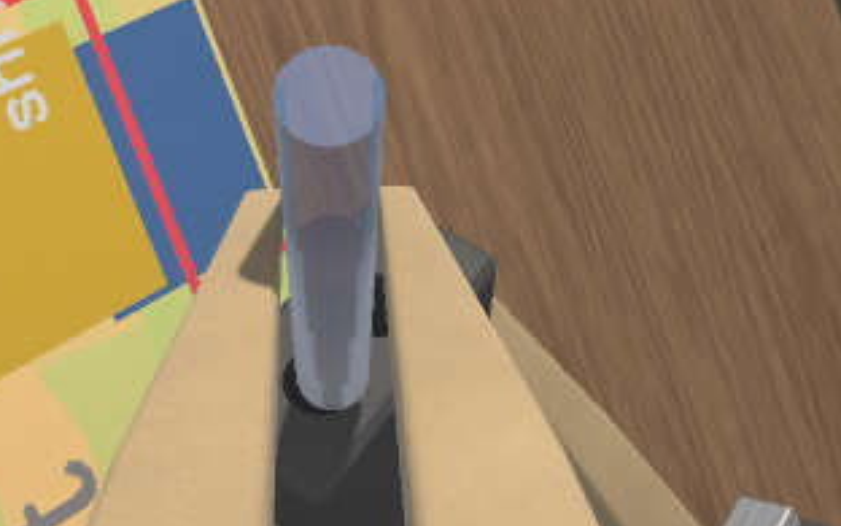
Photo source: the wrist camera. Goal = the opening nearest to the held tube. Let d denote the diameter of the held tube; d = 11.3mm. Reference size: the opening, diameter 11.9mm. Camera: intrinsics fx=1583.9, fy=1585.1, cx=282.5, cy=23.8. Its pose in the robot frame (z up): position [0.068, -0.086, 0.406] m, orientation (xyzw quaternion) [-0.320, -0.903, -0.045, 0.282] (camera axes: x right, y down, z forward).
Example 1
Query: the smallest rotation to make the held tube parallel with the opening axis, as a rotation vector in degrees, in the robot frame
[8, -6, -7]

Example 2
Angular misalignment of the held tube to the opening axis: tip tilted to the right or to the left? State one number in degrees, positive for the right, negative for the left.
0

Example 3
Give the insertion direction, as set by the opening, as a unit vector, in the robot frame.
[0.00, 0.73, -0.68]

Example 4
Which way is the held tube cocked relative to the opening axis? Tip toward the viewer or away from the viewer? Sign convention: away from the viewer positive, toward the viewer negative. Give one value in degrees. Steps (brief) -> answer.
If it were straight, the held tube would be seen about 28° from end-on
It's seen about 16° from end-on
Its rear end leans 28 - 16 = 12° toward the viewer, so its tip points away from the viewer
Final answer: 12

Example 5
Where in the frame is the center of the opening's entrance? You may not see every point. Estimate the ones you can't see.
(319, 381)

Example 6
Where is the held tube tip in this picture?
(332, 375)

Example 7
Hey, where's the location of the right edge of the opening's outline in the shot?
(356, 379)

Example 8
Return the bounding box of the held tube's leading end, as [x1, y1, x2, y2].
[300, 344, 364, 408]

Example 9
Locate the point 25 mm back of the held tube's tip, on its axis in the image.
(331, 326)

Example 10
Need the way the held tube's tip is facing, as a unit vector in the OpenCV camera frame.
[0.03, 0.47, 0.88]

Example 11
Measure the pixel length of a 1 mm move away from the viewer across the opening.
5.7

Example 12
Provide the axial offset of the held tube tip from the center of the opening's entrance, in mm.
4.2

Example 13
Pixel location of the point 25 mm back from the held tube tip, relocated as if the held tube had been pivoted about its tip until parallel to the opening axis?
(329, 293)

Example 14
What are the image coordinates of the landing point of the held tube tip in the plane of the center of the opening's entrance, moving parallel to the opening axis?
(332, 388)

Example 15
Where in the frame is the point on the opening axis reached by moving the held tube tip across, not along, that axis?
(318, 368)
